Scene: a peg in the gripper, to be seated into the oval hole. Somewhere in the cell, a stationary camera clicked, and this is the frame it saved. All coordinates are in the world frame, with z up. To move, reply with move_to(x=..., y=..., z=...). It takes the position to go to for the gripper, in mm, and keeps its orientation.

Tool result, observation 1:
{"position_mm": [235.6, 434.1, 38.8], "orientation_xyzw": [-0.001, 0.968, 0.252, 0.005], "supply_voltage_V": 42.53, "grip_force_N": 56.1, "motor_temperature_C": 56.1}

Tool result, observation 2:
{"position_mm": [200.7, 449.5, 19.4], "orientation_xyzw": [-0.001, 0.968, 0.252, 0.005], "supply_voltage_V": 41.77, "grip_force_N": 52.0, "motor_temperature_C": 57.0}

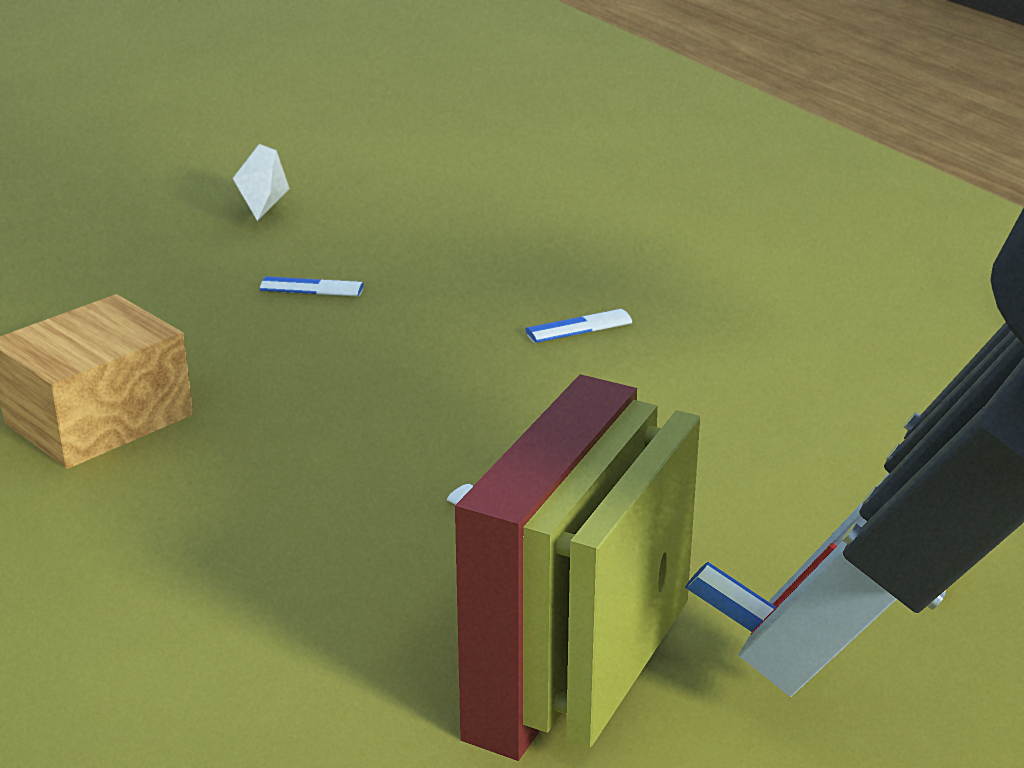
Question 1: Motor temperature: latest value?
57.0 C
